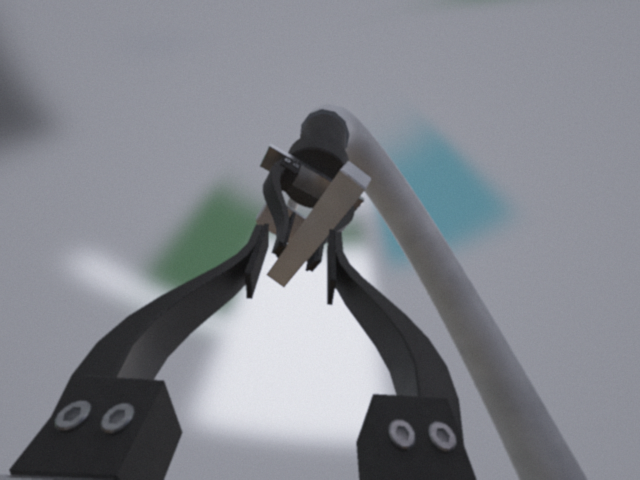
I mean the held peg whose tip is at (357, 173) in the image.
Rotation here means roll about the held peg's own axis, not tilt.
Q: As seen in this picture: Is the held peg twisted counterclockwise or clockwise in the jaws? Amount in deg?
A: 16° clockwise
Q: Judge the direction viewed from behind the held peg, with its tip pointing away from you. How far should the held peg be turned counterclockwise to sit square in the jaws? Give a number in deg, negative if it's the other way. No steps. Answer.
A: -16
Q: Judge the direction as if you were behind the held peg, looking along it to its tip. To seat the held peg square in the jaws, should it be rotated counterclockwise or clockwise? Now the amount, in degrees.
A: 16° clockwise
